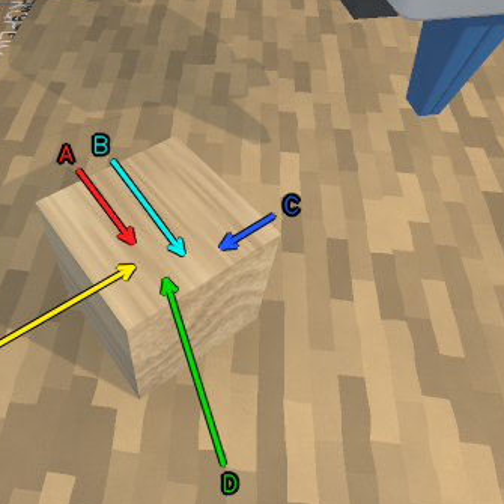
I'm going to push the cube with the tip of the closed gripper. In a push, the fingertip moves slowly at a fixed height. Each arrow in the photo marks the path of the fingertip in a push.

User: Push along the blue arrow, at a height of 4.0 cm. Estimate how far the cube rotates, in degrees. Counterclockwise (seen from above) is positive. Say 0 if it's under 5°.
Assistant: -14
